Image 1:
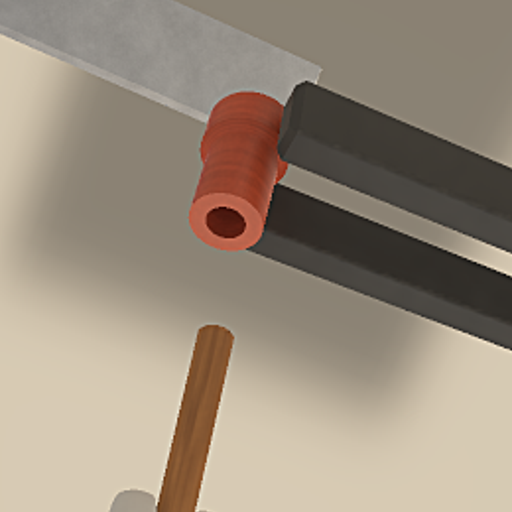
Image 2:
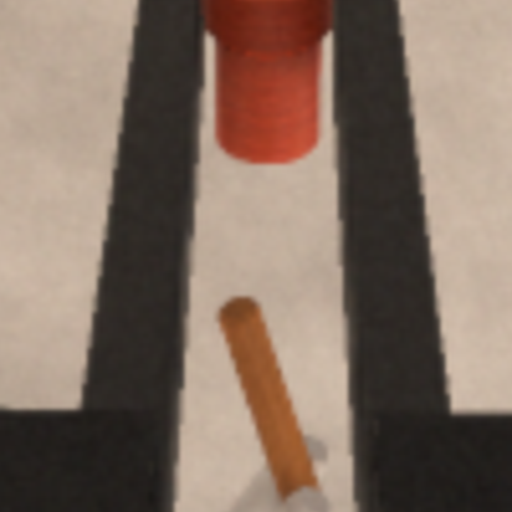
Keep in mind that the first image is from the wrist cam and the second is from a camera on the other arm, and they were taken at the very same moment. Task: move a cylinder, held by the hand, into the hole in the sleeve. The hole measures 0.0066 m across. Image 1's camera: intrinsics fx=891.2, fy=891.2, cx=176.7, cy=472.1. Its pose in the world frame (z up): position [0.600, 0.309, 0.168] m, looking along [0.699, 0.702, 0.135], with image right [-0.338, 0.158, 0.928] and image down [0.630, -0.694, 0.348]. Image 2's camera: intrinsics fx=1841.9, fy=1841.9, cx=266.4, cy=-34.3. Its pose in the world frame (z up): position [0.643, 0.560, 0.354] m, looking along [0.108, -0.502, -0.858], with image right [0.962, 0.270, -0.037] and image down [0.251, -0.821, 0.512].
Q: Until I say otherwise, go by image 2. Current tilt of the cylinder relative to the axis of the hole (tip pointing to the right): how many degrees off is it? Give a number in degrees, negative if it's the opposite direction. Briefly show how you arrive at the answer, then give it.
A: Tip at [236, 306]
20 mm back along its center line: [280, 435]
If it were straight, that would be at [237, 429]
The difference has a component of 43.1 px to the right
At about 7.95 px/mm, that's 43.1 / 7.95 = 5.4 mm
Its rear end leans asin(5.4 / 20) = 16° that way, so its tip points to the left
Final answer: -16
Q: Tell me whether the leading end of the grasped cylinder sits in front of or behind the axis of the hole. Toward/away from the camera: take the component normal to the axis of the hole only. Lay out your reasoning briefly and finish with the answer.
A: Image 2: tip at [236, 306], hole at [267, 134]
Image 1: tip at [217, 330], hole at [225, 223]
Let g be the gap along the axis, d the offset away from image 2's camera, and s the offset to the right in image 2
s ≈ -3.6 mm
In image 2 it looks 20.8 mm out along the axis: 0.82 g - 0.57 d - 0.01 s = 20.8
In image 1 it looks 3.0 mm across the axis (right is positive): -0.98 d - 0.18 s = 3.0
Solving: g = 23.7 mm, d = -2.4 mm
Final answer: in front
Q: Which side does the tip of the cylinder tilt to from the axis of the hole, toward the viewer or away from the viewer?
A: away
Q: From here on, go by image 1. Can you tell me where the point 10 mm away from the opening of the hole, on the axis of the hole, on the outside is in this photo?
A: [212, 269]
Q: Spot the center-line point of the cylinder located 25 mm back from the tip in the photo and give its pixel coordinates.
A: [178, 498]
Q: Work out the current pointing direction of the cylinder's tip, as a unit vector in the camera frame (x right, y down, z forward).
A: [0.22, -0.95, 0.22]
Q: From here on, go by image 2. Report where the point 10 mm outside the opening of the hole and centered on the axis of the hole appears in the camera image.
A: [267, 203]
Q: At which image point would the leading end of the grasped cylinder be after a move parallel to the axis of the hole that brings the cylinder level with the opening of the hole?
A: [236, 145]
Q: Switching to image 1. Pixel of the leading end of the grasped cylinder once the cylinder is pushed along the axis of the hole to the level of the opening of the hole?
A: [247, 214]
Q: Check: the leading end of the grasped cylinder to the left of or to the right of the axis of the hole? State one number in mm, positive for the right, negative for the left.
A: +3.0
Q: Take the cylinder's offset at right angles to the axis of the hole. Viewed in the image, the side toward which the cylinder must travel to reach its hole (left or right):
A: Left
